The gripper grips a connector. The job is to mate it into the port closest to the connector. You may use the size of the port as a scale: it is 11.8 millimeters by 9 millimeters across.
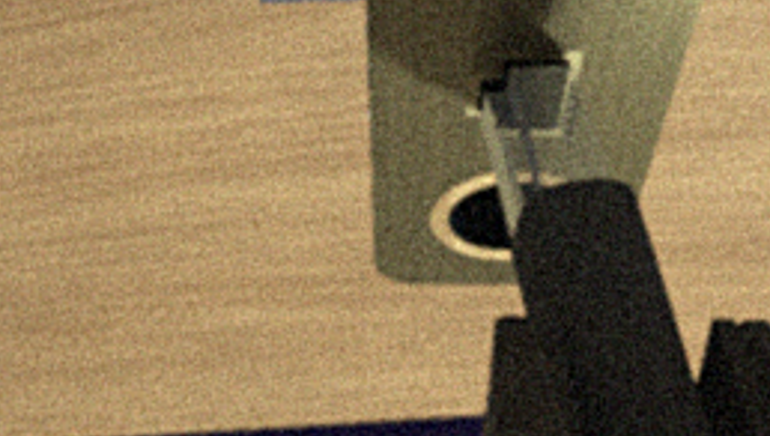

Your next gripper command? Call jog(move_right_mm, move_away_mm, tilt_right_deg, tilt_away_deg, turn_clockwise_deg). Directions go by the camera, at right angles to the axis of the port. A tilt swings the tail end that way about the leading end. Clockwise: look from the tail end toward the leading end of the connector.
jog(-0.2, 1.0, -9, -2, -2)
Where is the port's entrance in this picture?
(531, 95)
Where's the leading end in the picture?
(534, 101)
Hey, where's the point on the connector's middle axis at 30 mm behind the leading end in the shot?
(610, 359)
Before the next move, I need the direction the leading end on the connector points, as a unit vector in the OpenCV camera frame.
[-0.16, -0.91, 0.39]
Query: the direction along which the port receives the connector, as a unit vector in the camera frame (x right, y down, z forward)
[0.00, -0.92, 0.39]
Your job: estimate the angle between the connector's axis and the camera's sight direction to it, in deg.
54°
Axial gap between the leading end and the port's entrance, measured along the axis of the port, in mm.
1.6 mm
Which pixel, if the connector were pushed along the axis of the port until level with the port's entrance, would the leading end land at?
(532, 89)
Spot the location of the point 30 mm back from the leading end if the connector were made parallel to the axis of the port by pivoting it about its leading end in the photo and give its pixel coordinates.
(560, 362)
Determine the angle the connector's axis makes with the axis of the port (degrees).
9°
